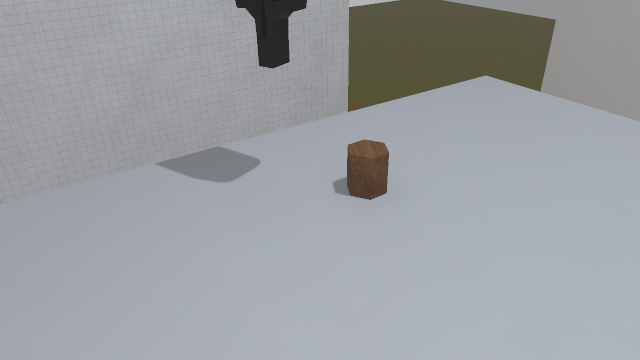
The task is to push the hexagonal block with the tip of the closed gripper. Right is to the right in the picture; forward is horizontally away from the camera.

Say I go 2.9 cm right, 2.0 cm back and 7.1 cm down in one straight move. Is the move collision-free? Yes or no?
Yes
